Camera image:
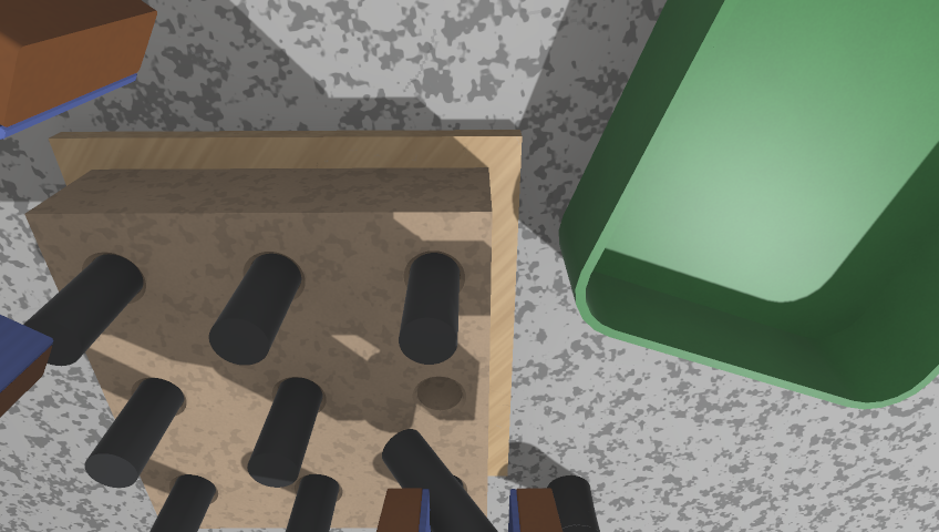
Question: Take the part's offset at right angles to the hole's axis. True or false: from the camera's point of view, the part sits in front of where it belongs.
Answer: False
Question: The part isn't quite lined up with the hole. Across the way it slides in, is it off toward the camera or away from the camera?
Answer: away
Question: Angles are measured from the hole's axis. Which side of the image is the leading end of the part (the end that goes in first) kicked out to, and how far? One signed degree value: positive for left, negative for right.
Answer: 34°
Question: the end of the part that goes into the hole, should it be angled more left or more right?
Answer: right
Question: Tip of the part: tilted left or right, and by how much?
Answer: Left by 34°
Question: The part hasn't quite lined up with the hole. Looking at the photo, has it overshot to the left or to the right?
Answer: It has overshot to the left.
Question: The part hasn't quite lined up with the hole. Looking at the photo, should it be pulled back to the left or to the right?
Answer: It should be pulled back to the right.
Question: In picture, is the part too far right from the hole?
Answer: No
